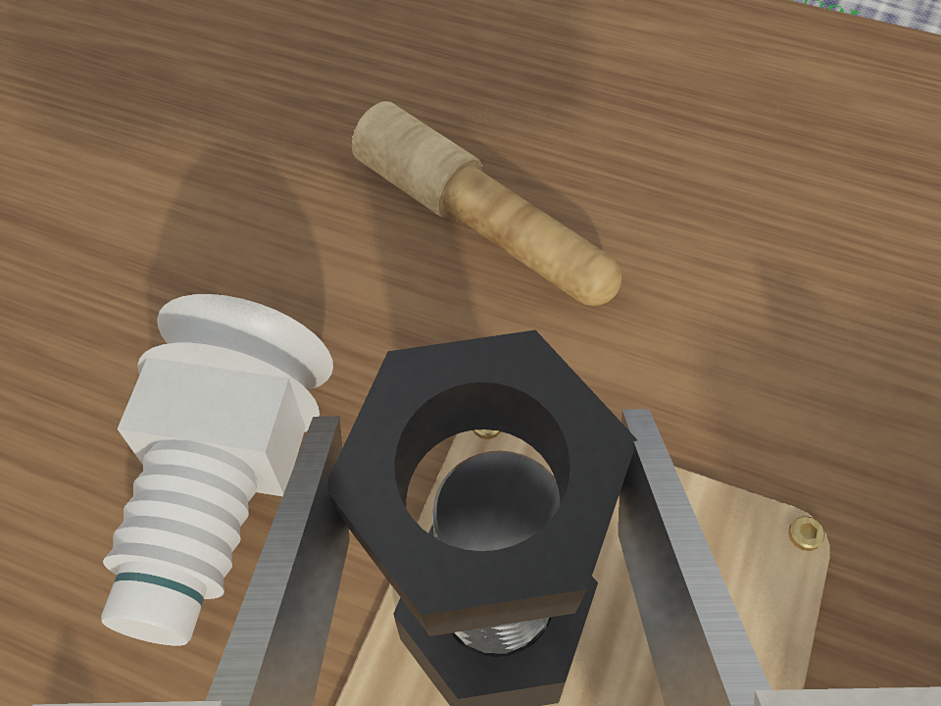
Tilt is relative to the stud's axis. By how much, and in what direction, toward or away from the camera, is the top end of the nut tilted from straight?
8° toward the camera
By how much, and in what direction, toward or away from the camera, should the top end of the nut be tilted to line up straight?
8° away from the camera
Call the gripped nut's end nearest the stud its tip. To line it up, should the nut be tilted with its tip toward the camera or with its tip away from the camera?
Tilt it 8° with its tip toward the camera.
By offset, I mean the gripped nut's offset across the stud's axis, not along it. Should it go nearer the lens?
No
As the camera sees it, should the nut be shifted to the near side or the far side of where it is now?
the far side
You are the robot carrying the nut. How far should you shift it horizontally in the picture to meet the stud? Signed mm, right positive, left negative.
+2.4 mm
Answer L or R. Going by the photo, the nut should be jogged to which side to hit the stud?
R
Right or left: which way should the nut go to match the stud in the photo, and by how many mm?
Right, 2.4 mm
